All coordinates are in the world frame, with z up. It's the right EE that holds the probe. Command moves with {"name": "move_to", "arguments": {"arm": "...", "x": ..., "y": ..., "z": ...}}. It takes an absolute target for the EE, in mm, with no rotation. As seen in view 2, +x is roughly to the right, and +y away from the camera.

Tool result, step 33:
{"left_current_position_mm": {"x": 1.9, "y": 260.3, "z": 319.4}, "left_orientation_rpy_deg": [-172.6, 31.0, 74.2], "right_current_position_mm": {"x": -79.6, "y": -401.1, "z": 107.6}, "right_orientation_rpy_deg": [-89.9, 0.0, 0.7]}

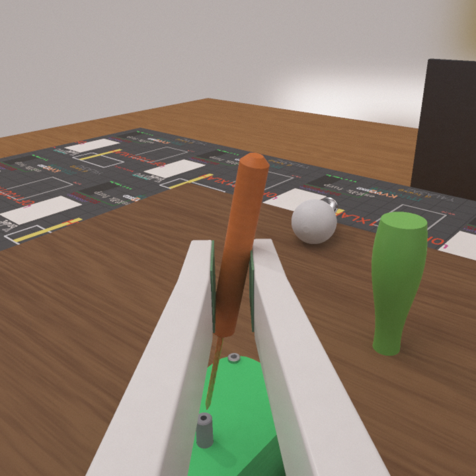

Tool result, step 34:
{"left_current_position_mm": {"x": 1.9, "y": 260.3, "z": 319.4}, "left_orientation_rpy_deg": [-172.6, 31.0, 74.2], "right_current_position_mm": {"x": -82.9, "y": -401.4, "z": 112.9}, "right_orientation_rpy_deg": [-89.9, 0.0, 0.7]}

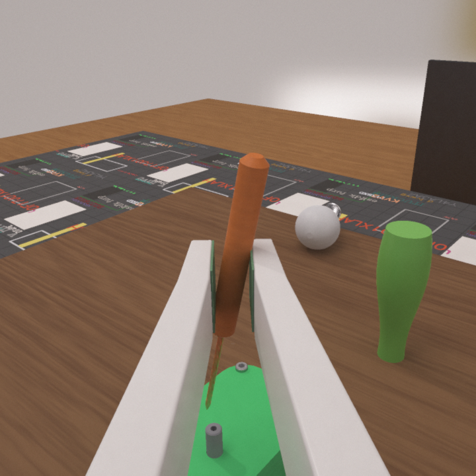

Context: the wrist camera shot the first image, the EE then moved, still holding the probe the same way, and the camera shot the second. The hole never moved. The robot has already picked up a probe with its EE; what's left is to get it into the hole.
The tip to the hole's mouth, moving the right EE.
{"name": "move_to", "arguments": {"arm": "right", "x": -80.9, "y": -401.1, "z": 103.9}}
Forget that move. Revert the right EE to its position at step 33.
{"name": "move_to", "arguments": {"arm": "right", "x": -79.6, "y": -401.1, "z": 107.6}}
